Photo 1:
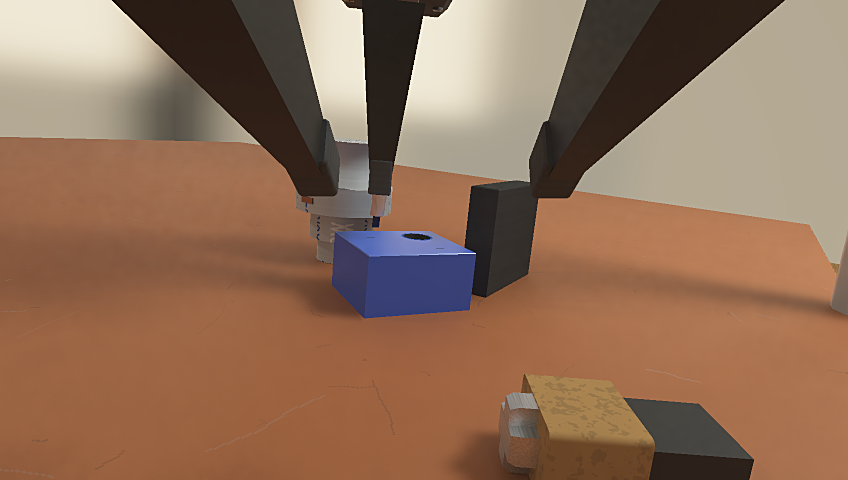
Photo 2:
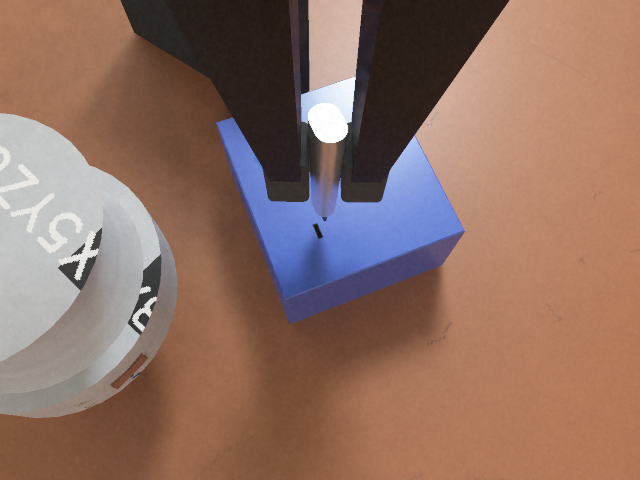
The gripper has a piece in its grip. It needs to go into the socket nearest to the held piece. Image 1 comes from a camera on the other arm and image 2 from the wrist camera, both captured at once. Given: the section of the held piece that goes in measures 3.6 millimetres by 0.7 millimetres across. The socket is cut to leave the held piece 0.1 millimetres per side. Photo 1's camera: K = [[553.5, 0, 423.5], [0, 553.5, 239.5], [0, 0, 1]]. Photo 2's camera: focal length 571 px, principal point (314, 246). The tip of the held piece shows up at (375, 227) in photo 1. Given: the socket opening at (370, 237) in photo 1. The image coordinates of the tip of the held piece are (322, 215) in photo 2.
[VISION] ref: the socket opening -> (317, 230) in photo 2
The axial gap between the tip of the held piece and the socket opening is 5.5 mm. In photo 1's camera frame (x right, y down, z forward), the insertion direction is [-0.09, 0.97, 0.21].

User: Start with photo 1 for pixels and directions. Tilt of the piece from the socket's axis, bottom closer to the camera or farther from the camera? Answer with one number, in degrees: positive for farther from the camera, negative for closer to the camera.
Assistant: 1

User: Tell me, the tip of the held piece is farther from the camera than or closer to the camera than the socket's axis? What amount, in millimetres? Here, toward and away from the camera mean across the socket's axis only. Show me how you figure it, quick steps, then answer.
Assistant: Photo 1: bottom at (375, 227), socket at (370, 237)
Photo 2: bottom at (322, 215), socket at (317, 230)
Let g be the gap along the axis, d the offset away from photo 1's camera, and s the offset to the right in photo 1
s ≈ 2.1 mm
In photo 1 it looks 5.1 mm out along the axis: 0.98 g + 0.21 d = 5.1
In photo 2 it looks 1.1 mm across the axis (right is positive): -1.0 d - 0.02 s = 1.1
Solving: g = 5.4 mm, d = -1.1 mm
Final answer: 1.1 mm closer

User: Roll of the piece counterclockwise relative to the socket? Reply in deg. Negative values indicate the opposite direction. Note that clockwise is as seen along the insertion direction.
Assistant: 1

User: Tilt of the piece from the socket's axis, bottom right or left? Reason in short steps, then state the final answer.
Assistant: Bottom at (375, 227)
10 mm back along its center line: (377, 207)
If it were straight, that would be at (376, 207)
The difference has a component of 1.0 px right
At about 2.02 px/mm, that's 1.0 / 2.02 = 0.5 mm
Its back end leans asin(0.5 / 10) = 3° that way, so its bottom points left
Final answer: Left

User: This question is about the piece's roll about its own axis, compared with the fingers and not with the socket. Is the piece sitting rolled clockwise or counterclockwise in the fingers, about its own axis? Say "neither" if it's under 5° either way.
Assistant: Counterclockwise
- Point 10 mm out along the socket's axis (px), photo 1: (371, 217)
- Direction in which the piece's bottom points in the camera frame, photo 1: [-0.14, 0.97, 0.21]
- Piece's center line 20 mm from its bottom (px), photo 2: (324, 175)
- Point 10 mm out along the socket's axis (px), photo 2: (318, 216)
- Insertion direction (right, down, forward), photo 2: [0.00, 0.34, 0.94]
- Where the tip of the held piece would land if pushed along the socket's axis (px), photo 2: (322, 223)
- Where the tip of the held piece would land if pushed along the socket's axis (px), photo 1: (374, 237)

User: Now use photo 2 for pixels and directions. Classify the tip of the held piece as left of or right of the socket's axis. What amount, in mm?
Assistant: 1.1 mm right
